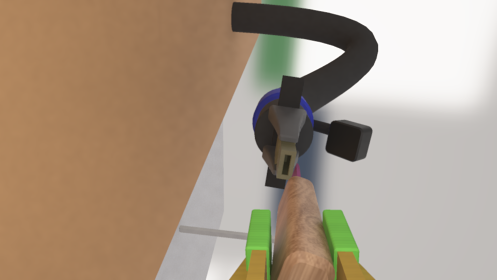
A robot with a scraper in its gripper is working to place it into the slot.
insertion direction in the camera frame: [0.10, -0.26, 0.96]
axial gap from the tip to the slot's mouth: 13.9 mm
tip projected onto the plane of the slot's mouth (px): (293,164)
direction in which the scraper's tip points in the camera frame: [0.14, -0.15, 0.98]
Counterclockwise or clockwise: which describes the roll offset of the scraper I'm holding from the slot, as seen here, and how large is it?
Clockwise, 10.0°.
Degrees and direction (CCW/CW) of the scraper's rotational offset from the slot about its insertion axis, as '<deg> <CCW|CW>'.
10.0 CW
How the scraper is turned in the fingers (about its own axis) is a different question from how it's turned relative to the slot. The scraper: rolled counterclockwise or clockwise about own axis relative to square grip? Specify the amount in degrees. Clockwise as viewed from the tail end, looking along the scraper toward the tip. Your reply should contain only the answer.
20.5° clockwise
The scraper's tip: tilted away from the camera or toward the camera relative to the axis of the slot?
away
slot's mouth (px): (286,165)
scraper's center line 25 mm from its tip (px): (294,182)
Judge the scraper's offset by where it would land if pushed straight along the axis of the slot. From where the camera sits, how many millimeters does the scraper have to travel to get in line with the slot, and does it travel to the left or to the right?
4.9 mm, to the left
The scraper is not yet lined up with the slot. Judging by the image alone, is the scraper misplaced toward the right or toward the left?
Toward the right
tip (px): (294,171)
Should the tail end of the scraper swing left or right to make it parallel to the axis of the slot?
right
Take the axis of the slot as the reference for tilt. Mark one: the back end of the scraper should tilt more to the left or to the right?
right
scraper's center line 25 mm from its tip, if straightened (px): (296,187)
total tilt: 6.9°
